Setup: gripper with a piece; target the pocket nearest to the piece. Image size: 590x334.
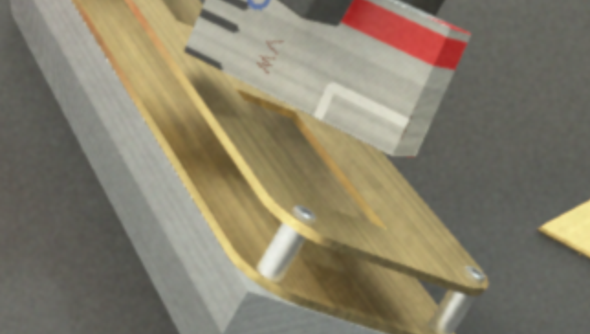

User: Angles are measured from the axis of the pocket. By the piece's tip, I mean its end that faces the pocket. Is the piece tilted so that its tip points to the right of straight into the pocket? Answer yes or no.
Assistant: yes
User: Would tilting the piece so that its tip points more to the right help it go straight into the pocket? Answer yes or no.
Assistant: no
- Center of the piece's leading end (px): (298, 104)
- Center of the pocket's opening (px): (307, 154)
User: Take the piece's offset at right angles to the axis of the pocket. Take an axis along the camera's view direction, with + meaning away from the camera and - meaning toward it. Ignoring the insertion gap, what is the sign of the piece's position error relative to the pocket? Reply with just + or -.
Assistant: +
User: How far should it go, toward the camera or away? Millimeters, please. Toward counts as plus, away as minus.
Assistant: +7.4 mm
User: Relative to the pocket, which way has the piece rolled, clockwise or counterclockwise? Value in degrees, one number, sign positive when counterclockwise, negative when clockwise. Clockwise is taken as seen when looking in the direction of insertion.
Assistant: 39
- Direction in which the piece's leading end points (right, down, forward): [-0.39, 0.90, 0.17]
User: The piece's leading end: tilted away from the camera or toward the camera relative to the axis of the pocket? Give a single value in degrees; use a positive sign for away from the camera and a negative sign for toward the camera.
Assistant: -7
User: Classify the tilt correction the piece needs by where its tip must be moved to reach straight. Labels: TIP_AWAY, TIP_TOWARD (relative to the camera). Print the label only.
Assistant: TIP_AWAY
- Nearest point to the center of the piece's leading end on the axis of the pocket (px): (322, 128)
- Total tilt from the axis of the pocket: 9°
